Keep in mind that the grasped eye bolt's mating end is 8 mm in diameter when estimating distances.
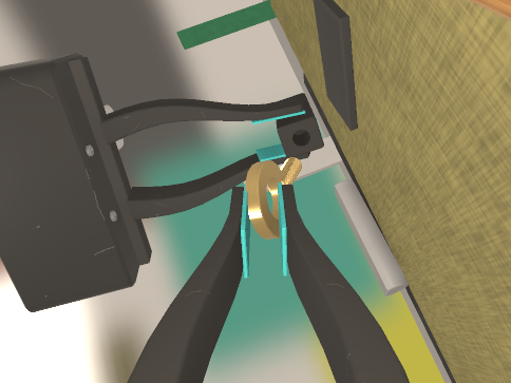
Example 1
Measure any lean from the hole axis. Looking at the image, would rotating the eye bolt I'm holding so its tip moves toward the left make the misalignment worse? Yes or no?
No
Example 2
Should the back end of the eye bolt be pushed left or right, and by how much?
Right, 19°
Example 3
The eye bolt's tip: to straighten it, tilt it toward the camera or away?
Toward, by 7°.
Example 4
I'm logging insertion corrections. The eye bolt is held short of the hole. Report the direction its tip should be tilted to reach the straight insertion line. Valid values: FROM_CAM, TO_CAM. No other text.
TO_CAM
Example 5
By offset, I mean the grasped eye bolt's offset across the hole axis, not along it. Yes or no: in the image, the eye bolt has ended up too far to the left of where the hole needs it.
Yes
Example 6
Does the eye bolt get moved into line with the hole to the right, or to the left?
right
